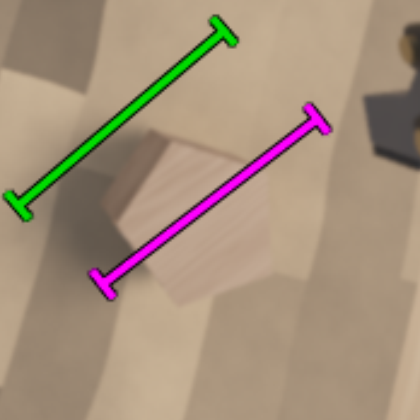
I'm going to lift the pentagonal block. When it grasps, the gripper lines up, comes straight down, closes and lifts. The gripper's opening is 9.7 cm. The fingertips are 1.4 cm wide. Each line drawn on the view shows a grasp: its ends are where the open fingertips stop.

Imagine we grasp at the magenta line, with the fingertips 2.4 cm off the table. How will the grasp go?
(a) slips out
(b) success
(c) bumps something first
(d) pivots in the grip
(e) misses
b
